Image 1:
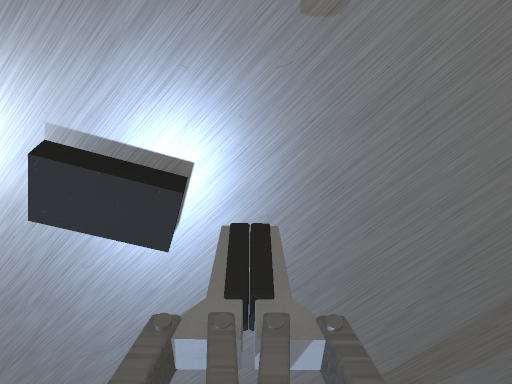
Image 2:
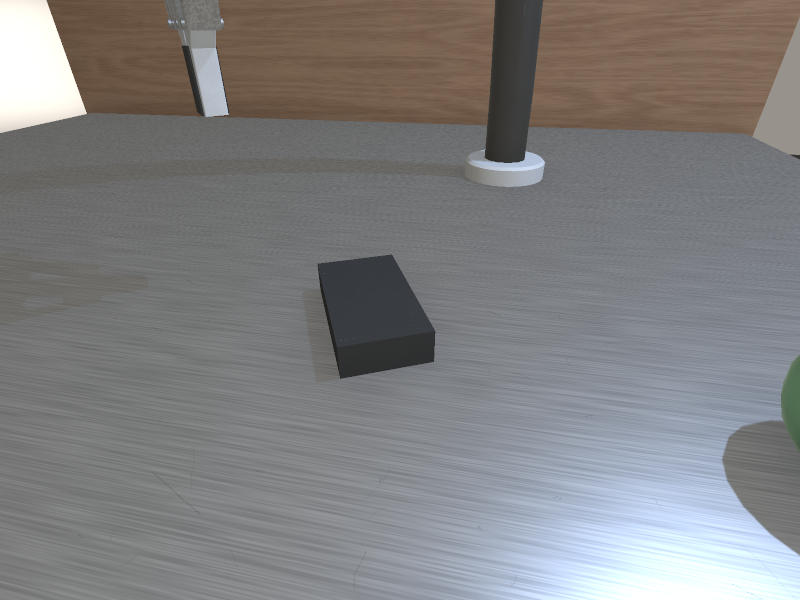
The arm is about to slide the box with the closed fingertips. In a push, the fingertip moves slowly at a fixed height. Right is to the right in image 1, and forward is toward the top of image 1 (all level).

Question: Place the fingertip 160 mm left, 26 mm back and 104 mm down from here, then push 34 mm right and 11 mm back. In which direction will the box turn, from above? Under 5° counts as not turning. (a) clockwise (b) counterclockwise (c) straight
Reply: c
